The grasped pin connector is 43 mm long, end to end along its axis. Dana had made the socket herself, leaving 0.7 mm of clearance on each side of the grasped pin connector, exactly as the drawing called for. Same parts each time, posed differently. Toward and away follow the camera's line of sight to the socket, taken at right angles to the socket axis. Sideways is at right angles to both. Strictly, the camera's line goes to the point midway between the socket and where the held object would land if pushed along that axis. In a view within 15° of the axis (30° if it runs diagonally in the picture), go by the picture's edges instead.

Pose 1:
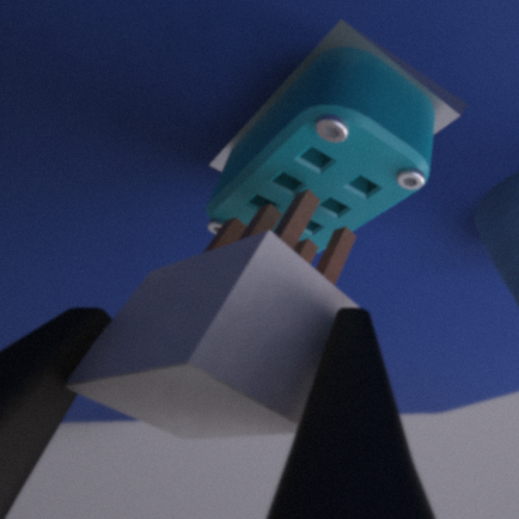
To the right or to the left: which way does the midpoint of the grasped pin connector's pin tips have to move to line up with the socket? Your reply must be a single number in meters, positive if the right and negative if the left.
+0.002
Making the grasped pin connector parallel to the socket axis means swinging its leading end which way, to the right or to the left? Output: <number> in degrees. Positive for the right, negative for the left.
-10
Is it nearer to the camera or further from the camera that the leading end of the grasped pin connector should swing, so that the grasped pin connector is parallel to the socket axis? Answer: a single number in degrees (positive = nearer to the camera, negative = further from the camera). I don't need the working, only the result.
+5
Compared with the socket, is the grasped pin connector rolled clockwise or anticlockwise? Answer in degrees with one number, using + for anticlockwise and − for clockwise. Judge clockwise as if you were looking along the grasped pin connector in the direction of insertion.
-13
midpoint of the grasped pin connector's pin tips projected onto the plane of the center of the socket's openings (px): [297, 204]

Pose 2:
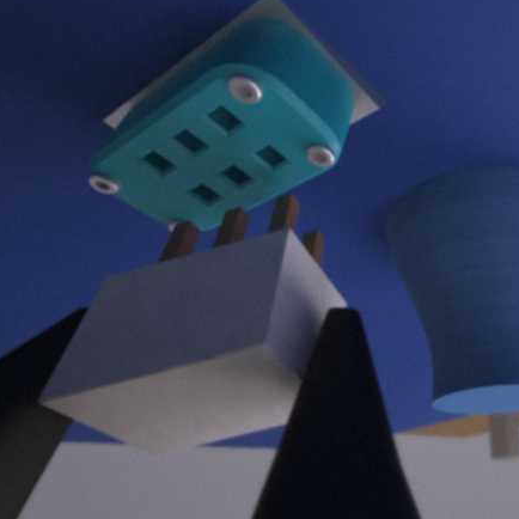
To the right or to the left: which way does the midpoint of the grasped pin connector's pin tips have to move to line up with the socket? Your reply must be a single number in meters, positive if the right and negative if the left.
-0.014
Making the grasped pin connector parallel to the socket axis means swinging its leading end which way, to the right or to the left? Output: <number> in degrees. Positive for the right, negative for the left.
+3
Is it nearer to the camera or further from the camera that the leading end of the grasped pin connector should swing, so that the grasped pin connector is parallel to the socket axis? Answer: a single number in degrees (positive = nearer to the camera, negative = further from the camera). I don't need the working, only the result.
+10
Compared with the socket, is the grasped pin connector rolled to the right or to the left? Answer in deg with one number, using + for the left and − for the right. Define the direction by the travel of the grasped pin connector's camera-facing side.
-19
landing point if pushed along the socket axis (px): [267, 197]

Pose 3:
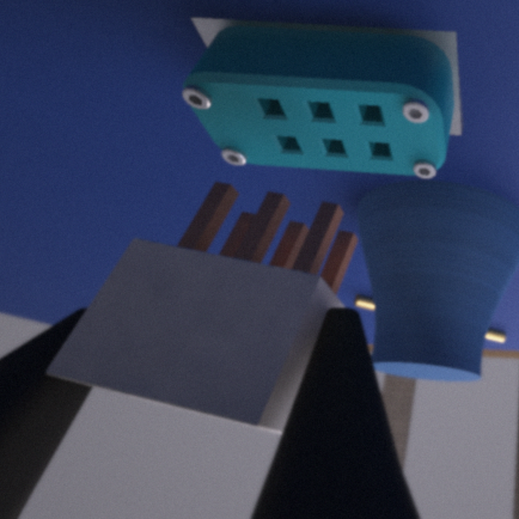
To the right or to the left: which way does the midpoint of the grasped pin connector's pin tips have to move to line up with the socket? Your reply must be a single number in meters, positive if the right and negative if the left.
+0.001
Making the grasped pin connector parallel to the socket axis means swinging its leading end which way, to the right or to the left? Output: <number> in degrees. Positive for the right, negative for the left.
-4
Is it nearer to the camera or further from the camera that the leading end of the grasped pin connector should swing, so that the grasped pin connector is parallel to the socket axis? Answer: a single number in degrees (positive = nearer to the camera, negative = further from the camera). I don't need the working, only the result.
-8
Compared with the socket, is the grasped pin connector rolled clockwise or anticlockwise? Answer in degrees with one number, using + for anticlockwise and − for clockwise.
0
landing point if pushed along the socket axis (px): [320, 135]

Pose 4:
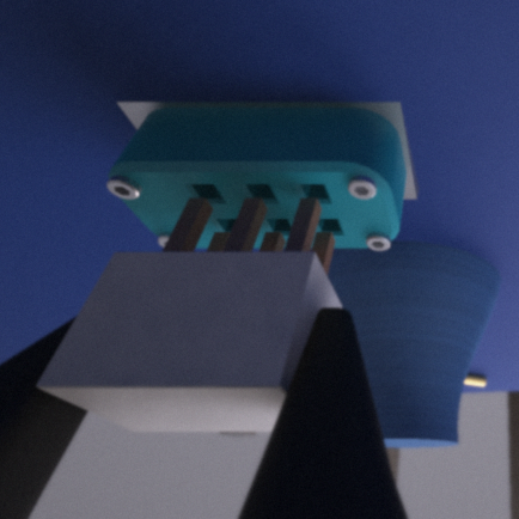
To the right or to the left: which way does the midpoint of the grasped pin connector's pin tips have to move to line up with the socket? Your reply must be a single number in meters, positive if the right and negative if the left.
0.000
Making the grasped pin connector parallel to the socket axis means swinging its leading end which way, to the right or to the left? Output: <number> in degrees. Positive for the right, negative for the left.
0
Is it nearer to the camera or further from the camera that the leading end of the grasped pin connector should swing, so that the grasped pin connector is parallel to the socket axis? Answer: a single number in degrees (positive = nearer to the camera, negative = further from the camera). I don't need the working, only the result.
0
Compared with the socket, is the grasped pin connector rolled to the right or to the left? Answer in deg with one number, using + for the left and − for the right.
0
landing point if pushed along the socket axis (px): [269, 211]

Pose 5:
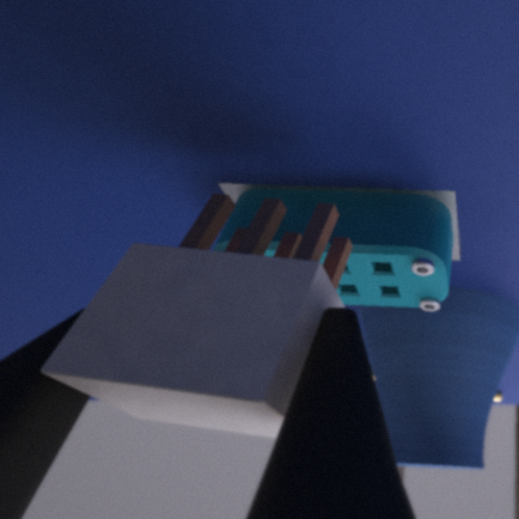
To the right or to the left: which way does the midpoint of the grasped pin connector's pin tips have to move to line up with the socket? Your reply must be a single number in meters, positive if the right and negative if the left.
+0.017
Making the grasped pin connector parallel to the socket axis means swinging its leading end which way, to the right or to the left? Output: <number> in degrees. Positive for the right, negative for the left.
-5
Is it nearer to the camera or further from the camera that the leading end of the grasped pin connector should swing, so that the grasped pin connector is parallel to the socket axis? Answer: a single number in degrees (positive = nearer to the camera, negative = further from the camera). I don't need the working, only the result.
-2
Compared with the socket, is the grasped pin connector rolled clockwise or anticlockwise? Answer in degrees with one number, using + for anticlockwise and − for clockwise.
+2
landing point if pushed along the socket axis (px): [287, 216]

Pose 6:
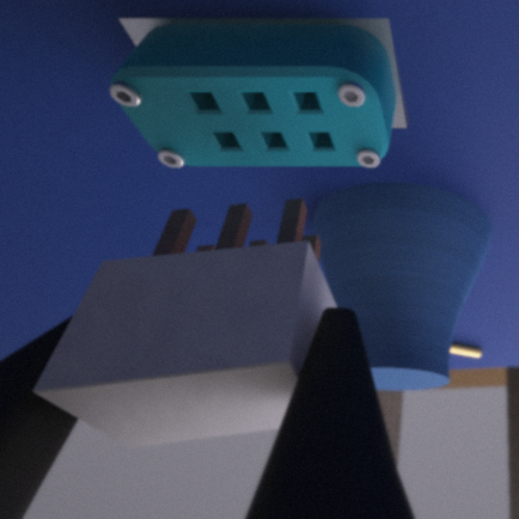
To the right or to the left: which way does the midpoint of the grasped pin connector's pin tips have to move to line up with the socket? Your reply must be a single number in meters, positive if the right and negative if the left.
-0.006
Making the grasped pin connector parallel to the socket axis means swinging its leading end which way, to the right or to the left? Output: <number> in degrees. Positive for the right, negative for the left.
+3
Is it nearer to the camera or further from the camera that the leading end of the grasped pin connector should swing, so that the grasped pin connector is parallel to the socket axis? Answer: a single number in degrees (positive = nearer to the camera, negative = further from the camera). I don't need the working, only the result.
+8
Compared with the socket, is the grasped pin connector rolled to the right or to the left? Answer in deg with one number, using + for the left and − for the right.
0
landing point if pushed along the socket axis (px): [278, 156]

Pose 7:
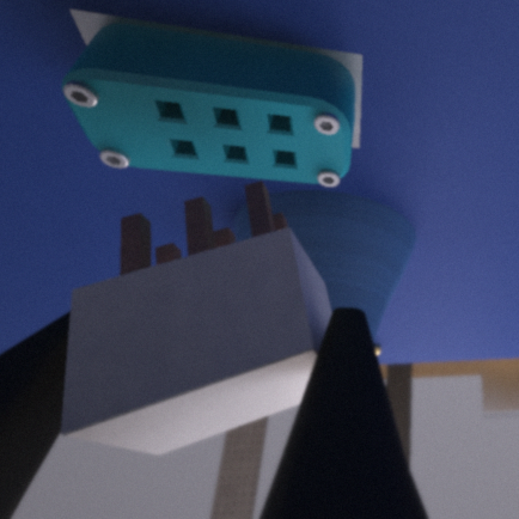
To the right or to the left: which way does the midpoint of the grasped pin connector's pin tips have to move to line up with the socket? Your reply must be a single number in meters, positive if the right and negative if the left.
-0.002
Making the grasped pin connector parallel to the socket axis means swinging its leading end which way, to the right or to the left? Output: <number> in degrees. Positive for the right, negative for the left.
+16
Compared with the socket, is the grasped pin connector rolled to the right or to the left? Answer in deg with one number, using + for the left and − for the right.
+13
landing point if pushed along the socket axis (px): [236, 142]

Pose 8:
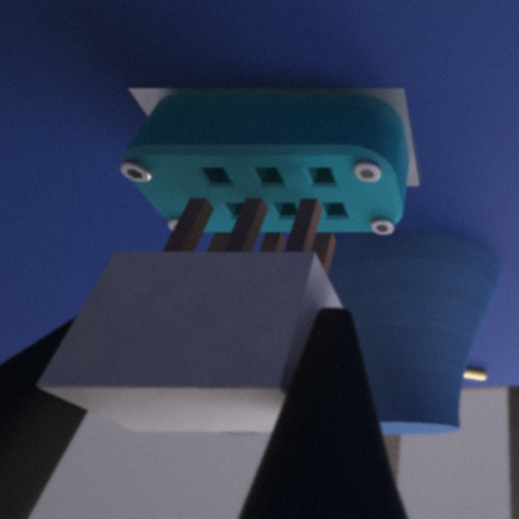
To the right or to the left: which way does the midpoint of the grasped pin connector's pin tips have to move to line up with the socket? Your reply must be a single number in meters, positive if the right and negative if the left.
0.000
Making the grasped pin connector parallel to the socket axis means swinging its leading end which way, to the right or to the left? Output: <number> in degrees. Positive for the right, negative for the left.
0
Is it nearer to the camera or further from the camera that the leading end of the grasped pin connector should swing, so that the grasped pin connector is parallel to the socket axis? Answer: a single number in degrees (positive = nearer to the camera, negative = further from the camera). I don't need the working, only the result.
0
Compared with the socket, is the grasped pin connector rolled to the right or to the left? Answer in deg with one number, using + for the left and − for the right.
0
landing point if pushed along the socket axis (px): [276, 194]
